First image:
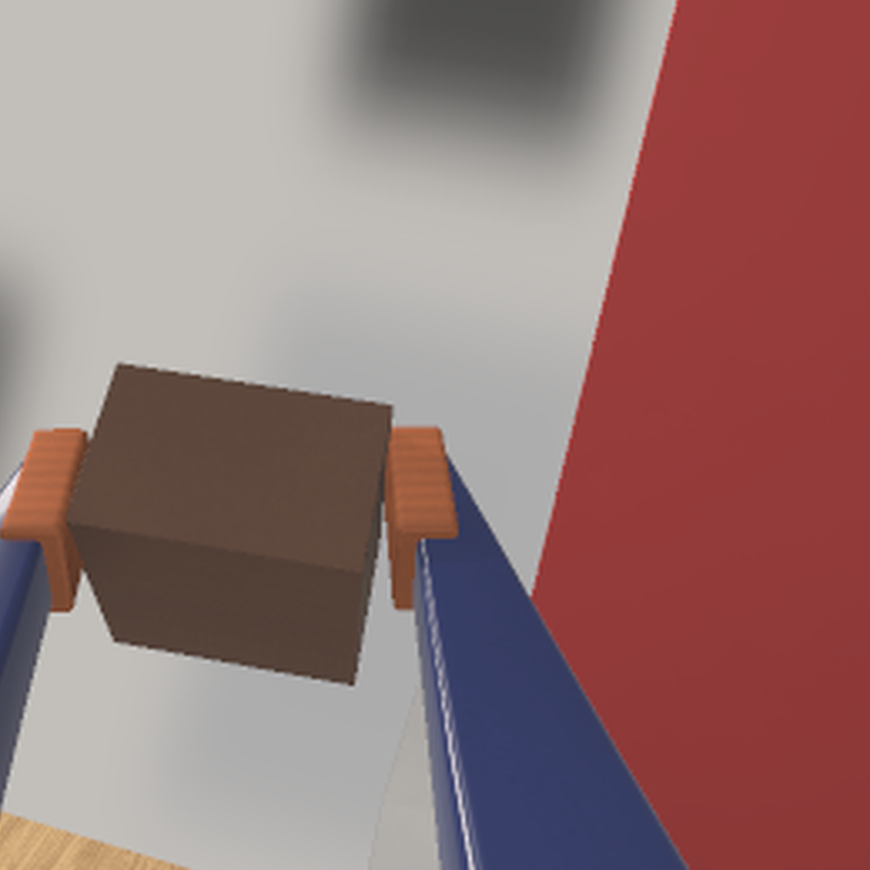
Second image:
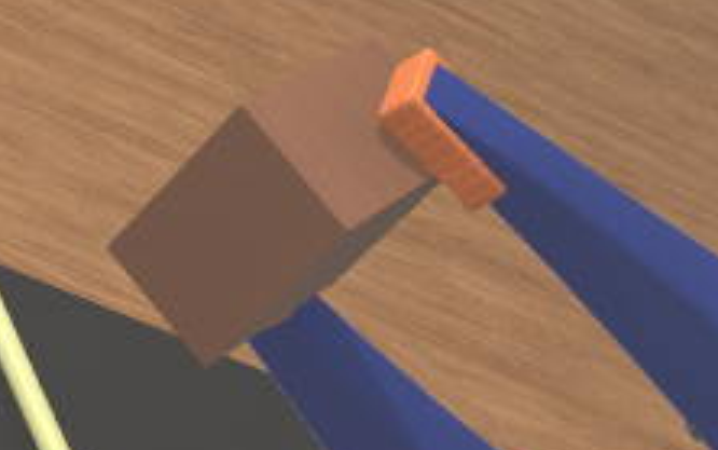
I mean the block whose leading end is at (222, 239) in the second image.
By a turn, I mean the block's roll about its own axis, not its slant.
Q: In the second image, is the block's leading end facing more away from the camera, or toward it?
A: toward
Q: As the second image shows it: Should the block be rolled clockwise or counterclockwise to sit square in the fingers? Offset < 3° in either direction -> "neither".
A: clockwise
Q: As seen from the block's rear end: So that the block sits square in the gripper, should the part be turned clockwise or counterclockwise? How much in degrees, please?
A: counterclockwise, 11°
